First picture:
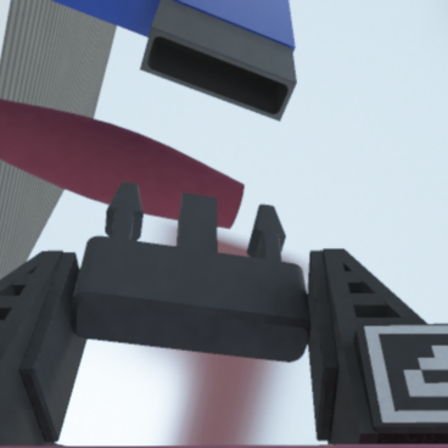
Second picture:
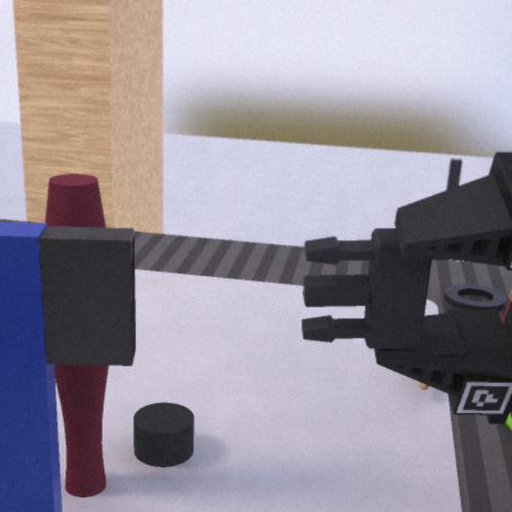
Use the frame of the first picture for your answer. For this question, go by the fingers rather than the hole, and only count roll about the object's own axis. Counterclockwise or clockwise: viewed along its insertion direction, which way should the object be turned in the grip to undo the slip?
It should be turned counterclockwise in the grip.
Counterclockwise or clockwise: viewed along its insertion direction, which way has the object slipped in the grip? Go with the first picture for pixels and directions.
It has slipped clockwise in the grip.
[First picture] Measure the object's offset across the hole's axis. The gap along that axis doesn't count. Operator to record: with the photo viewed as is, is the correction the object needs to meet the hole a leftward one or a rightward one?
Rightward
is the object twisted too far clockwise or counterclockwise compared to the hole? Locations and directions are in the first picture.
counterclockwise
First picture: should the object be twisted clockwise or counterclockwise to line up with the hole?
clockwise
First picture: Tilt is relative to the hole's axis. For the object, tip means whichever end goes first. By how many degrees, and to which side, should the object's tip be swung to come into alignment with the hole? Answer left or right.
3 degrees, right
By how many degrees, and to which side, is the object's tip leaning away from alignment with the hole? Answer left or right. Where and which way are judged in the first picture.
3 degrees, left
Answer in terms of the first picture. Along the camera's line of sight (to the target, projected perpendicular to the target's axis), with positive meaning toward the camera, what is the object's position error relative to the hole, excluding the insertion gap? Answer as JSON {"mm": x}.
{"mm": -7.5}
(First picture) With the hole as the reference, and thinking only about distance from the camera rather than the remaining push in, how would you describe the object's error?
Further from the camera than the target
